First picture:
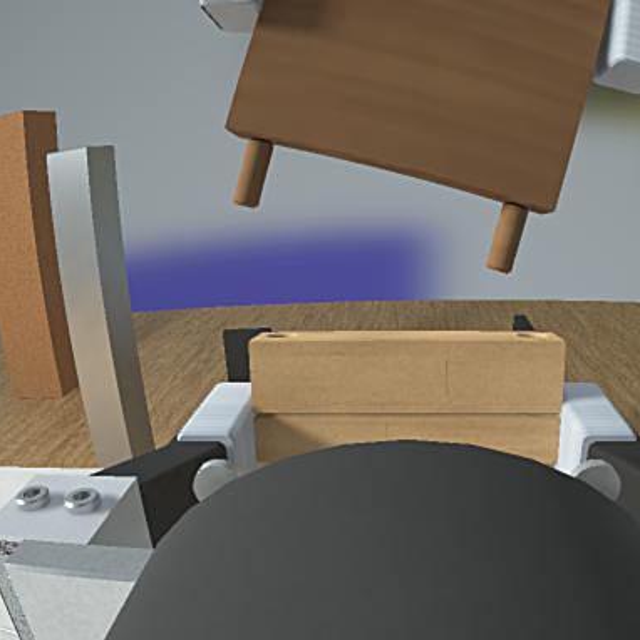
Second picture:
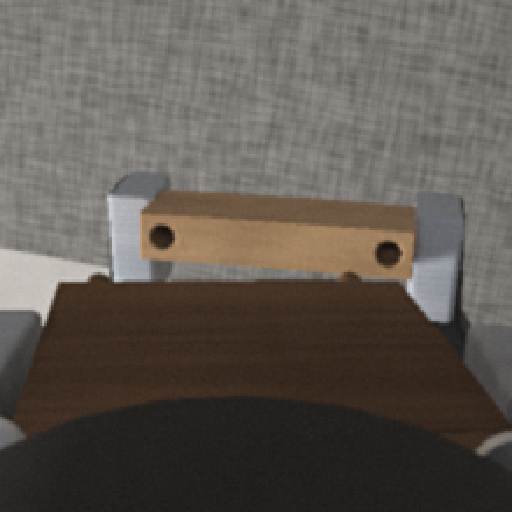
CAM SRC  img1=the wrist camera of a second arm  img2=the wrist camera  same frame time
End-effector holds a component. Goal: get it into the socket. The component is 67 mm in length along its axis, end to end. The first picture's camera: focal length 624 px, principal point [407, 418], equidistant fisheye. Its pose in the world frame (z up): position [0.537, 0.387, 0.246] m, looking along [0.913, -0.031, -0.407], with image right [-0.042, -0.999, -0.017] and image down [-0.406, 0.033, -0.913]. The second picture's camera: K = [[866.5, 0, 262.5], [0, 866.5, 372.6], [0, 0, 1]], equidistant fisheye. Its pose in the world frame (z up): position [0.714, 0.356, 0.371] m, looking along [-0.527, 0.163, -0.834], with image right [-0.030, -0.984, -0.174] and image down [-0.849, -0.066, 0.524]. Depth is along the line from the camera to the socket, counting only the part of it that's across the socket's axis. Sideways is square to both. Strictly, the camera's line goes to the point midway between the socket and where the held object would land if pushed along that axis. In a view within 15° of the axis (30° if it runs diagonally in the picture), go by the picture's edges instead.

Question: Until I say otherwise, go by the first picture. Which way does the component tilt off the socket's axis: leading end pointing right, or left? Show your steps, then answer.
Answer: Leading end at [370, 236]
30 mm back along its center line: [415, 75]
If it were straight, that would be at [370, 70]
The difference has a component of 45.4 px right
At about 5.79 px/mm, that's 45.4 / 5.79 = 7.8 mm
Its back end leans asin(7.8 / 30) = 15° that way, so its leading end points left
=> Left

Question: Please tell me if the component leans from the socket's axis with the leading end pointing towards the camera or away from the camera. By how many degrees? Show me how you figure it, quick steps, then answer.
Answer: If it were straight, the component would be seen about 91° from end-on
It's seen about 90° from end-on
Its back end leans 91 - 90 = 1° towards the camera, so its leading end points away from the camera
=> Away, 1°

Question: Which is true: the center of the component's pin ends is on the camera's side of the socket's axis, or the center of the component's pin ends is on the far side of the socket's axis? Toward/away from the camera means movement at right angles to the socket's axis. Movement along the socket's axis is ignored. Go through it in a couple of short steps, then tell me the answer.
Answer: The first picture: leading end at [370, 236], socket at [407, 334]
The second picture: leading end at [225, 282], socket at [273, 244]
Let g be the gap along the axis, d the offset away from the first picture's camera, and s the offset to the right in the first picture
s ≈ -6.4 mm
In the first picture it looks 17.1 mm out along the axis: 0.99 g + 0.14 d = 17.1
In the second picture it looks 10.3 mm out along the axis: 0.29 g - 0.85 d - 0.44 s = 10.3
Solving: g = 17.7 mm, d = -2.8 mm
=> Camera's side
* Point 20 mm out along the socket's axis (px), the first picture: [407, 223]
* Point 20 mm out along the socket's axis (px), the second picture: [258, 273]
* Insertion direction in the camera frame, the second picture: [0.15, -0.40, 0.91]
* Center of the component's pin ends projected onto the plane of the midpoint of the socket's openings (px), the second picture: [242, 256]
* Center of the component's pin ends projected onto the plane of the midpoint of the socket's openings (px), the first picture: [371, 336]
